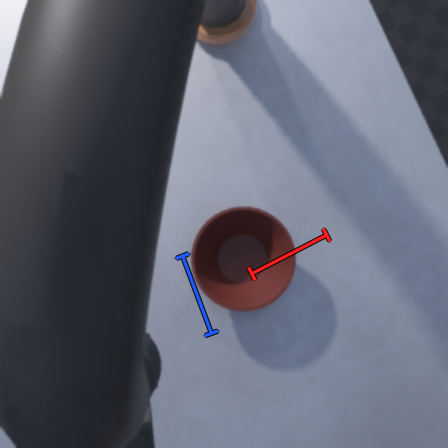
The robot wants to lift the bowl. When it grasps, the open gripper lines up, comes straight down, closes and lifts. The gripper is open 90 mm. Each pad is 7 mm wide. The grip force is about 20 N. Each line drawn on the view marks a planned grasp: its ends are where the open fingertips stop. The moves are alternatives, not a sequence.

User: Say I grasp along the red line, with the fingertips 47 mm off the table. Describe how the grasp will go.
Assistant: The fingers miss it, and close on air.

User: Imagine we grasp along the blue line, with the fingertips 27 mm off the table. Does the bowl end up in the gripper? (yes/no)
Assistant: no
